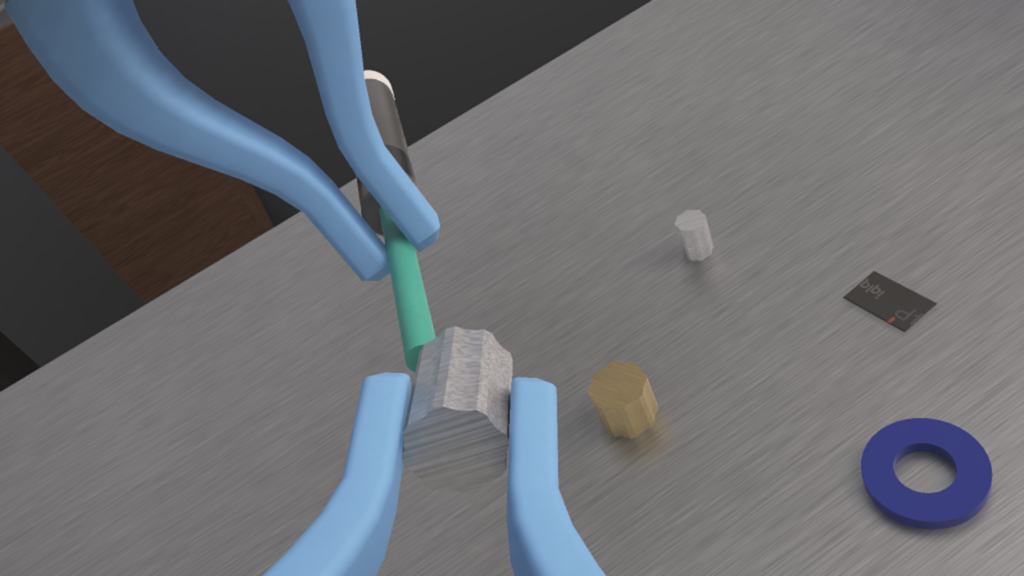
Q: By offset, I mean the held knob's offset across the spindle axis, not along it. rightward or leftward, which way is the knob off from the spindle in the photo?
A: rightward
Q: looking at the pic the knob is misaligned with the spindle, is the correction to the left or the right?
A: to the left
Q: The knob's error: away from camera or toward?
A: Away from the camera.
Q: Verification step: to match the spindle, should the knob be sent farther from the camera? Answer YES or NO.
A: NO
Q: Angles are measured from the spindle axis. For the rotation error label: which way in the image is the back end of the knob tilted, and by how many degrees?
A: Left, 12.3°
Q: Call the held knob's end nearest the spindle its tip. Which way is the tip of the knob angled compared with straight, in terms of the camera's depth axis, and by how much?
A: Away from the camera, 4.6°
